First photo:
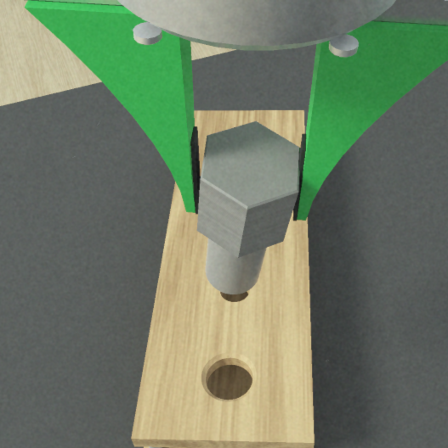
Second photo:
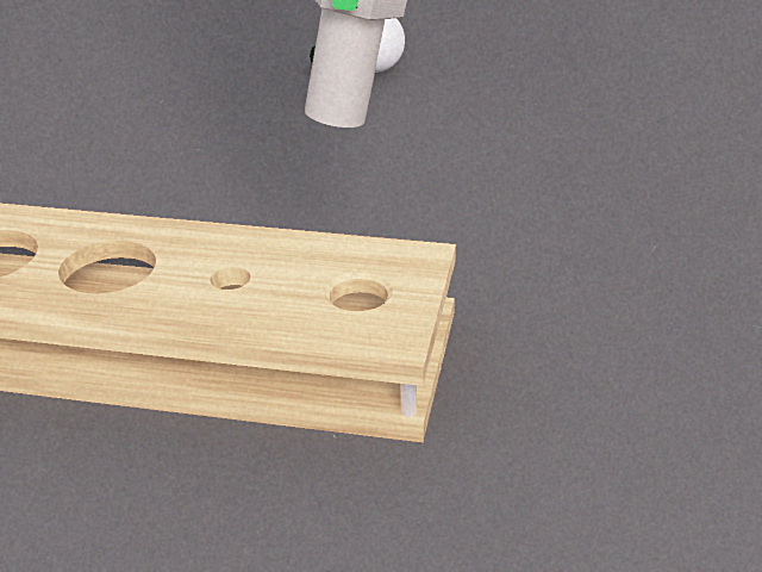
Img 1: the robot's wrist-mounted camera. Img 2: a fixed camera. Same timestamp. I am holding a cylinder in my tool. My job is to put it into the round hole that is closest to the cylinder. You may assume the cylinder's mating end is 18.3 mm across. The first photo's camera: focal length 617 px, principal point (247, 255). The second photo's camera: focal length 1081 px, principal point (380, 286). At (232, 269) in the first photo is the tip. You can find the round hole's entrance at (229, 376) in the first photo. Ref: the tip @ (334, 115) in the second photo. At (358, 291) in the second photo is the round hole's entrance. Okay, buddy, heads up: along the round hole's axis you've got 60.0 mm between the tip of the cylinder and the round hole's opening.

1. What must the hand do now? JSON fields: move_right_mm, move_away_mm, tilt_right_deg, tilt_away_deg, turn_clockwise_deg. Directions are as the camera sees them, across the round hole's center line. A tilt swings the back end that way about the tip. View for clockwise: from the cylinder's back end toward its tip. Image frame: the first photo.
{"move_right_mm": -5.4, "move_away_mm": -5.7, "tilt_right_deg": -7, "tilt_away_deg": 12, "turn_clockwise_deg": 0}
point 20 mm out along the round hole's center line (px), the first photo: (225, 349)
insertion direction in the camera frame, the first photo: [0.04, 0.65, 0.76]
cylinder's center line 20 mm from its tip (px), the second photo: (346, 50)
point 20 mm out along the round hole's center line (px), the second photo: (356, 239)
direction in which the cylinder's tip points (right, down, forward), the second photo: [-0.20, 0.87, 0.46]
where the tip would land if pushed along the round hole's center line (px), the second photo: (342, 281)
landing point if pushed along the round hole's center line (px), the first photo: (240, 362)
